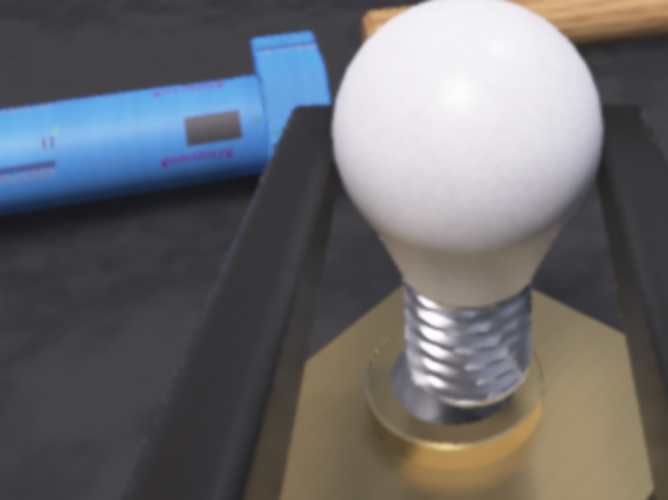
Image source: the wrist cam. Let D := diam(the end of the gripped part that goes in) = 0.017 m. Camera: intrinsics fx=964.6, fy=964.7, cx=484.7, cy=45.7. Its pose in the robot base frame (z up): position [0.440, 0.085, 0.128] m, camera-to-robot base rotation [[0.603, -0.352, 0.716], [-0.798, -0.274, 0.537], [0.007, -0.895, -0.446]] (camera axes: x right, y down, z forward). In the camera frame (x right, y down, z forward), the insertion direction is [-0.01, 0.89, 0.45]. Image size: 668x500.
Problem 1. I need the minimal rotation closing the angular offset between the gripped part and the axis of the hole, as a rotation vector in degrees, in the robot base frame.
[0, 0, 0]
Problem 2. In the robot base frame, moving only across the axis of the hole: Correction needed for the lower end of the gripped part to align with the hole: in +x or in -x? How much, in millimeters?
1 mm +x
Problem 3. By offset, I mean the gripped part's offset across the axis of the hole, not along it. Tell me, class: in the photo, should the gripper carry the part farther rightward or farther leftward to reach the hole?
It should carry it farther leftward.
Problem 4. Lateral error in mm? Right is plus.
2 mm
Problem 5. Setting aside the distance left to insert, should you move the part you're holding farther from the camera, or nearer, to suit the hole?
Farther
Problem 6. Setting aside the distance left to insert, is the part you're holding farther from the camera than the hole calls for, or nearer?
Nearer
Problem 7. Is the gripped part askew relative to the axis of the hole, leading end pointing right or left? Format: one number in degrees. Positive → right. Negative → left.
0
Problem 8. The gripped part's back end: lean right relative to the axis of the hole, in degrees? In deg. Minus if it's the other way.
0
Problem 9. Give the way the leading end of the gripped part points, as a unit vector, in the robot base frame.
[0.00, 0.00, -1.00]
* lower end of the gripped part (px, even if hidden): (468, 361)
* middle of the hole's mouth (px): (454, 374)
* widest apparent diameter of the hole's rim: 127 px
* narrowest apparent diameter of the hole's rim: 95 px
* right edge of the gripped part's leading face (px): (525, 360)
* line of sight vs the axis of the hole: 45°
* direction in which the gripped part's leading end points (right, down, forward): [-0.01, 0.89, 0.45]
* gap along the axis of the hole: 5 mm
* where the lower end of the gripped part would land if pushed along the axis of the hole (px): (468, 391)
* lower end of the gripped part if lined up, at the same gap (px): (454, 345)
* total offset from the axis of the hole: 4 mm
